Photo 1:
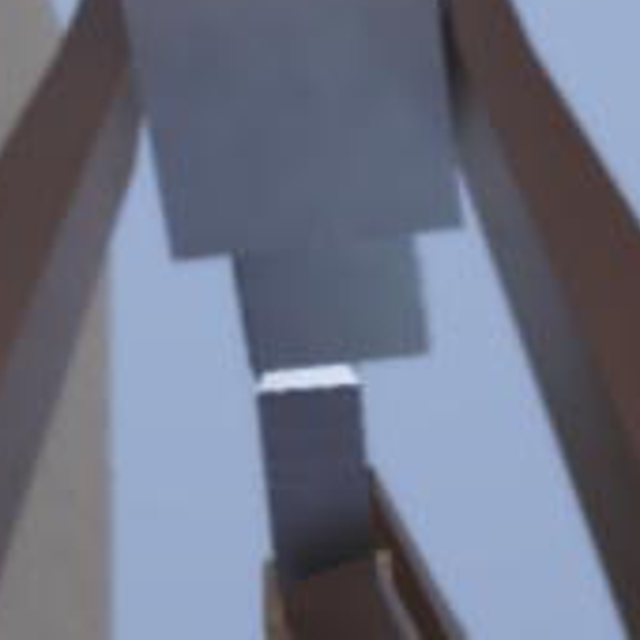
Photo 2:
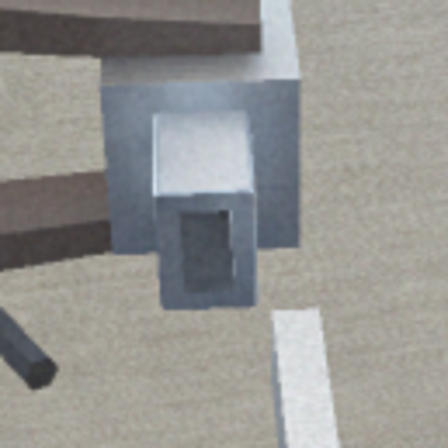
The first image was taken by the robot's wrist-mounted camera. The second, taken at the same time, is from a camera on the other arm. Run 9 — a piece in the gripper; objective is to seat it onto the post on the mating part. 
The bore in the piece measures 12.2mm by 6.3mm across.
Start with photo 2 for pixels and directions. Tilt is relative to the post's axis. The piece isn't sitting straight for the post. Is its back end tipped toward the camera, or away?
Away
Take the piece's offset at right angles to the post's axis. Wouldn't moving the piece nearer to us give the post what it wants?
No
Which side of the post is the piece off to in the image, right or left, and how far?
Left, 9.4 mm
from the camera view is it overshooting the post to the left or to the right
to the left
